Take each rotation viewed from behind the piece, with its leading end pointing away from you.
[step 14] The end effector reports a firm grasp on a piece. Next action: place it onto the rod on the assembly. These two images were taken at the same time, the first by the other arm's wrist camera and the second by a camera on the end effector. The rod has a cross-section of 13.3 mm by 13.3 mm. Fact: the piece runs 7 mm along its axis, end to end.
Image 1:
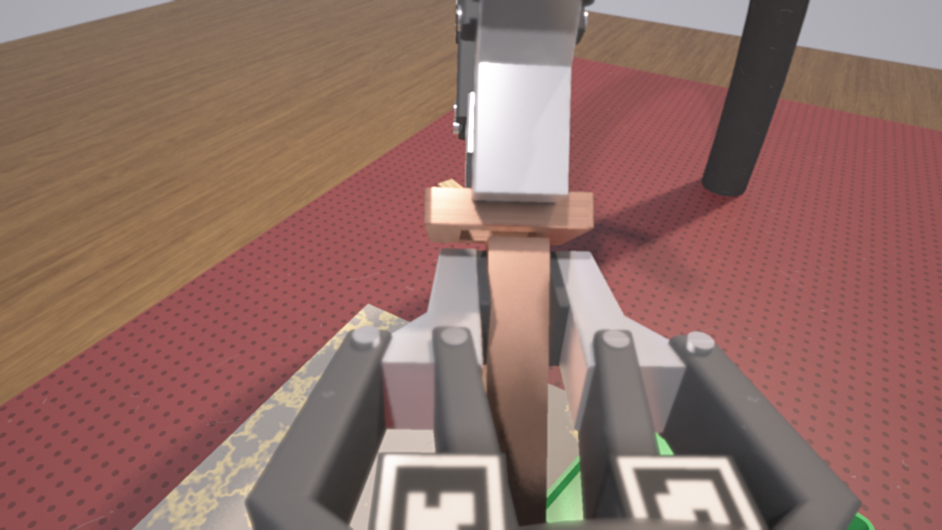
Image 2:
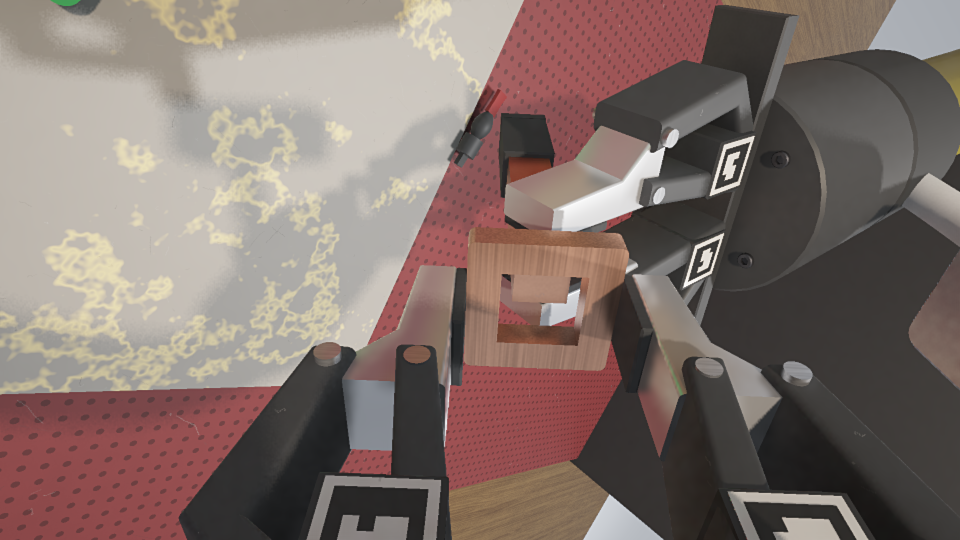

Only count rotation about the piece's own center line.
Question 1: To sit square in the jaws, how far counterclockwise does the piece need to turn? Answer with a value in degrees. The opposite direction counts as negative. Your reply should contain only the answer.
0
